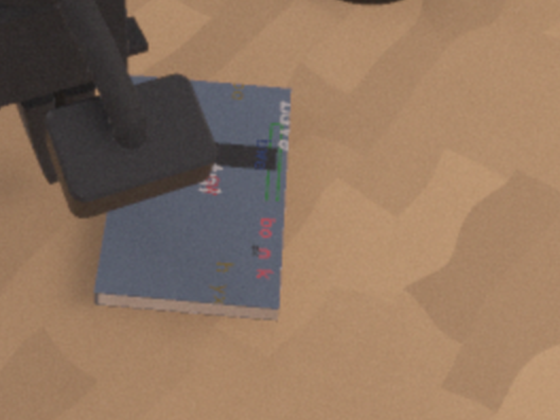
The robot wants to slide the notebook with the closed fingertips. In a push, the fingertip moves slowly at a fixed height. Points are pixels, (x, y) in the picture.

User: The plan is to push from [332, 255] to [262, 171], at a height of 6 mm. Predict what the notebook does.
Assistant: It slides, and turns counterclockwise by about 15° (seen from above).
